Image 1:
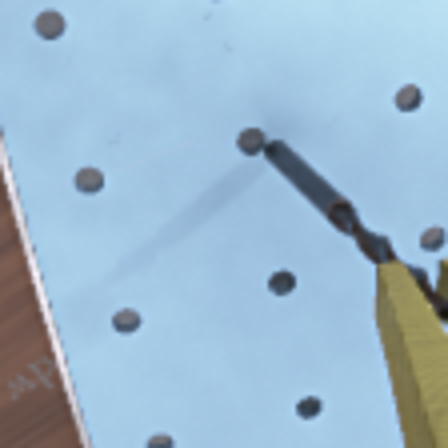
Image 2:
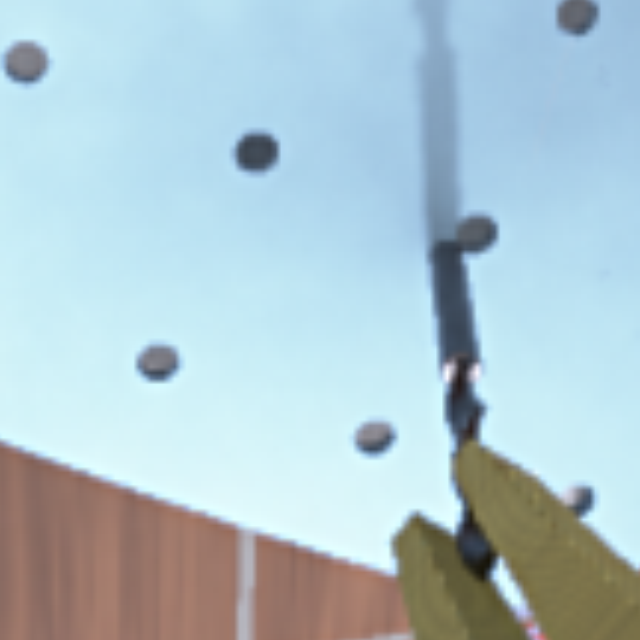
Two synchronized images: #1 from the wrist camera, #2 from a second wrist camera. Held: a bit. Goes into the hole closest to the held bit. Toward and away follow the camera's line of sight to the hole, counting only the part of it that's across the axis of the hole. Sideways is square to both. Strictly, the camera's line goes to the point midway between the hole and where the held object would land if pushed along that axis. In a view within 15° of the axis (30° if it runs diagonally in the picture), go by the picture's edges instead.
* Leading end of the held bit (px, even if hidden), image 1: (275, 150)
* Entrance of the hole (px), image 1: (251, 141)
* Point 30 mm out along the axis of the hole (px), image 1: (289, 214)
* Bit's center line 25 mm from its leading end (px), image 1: (340, 212)
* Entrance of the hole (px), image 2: (476, 233)
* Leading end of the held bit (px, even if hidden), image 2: (446, 255)
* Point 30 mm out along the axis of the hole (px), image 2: (547, 336)
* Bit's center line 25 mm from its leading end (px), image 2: (461, 372)
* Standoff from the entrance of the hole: 0.0004 m
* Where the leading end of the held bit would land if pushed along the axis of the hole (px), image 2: (445, 253)
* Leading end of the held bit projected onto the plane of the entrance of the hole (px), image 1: (274, 149)

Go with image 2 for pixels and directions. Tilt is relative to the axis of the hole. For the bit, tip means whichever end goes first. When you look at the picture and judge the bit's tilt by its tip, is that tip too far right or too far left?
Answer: The tip is too far right.

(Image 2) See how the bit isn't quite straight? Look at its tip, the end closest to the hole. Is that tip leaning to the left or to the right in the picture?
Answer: Right

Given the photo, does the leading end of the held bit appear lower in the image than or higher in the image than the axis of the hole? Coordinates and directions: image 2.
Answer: Lower

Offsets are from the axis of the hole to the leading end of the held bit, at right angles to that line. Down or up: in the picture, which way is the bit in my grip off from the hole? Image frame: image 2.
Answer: down

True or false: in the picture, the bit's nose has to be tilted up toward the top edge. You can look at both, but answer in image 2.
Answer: False

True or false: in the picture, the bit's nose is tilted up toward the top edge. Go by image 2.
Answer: True
